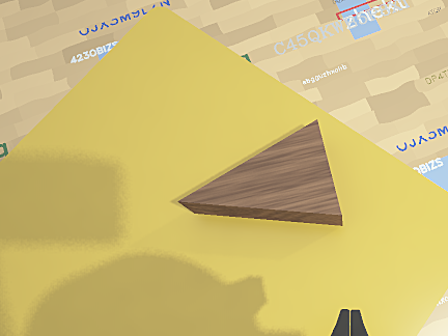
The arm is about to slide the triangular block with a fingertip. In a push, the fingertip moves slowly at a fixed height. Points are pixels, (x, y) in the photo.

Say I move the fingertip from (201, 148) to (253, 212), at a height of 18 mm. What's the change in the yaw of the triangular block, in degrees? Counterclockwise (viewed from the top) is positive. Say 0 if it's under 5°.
42
